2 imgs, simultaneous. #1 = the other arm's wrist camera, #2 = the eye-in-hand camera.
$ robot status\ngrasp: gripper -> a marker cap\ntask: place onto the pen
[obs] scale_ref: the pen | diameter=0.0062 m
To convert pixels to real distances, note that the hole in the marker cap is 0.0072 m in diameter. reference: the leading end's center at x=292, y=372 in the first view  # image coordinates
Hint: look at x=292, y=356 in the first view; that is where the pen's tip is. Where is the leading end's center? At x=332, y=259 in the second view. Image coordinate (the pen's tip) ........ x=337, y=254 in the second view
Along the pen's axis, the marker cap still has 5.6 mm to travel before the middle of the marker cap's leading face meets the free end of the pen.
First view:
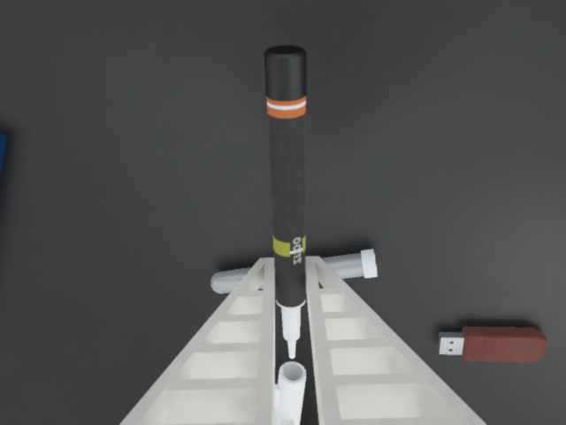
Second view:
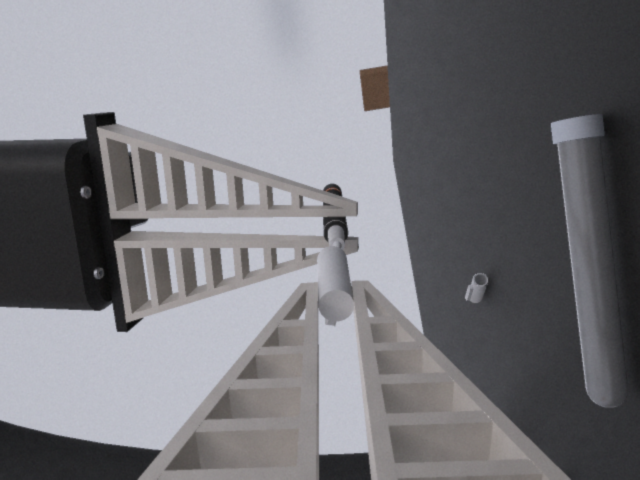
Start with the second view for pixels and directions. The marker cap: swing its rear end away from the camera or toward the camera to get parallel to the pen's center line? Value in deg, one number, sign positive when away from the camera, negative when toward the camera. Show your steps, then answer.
If it were straight, the marker cap would be seen about 18° from end-on
It's seen about 23° from end-on
Its rear end leans 23 - 18 = 5° away from the camera, so its leading end points toward the camera
=> -5
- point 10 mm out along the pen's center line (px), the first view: x=292, y=375
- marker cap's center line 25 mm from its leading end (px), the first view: x=287, y=415
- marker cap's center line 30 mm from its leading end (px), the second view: x=336, y=302
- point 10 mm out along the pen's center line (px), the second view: x=338, y=263
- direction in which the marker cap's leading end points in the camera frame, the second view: [-0.02, -0.36, 0.93]
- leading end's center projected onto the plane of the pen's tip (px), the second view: x=331, y=254
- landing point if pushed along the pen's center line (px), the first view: x=292, y=361
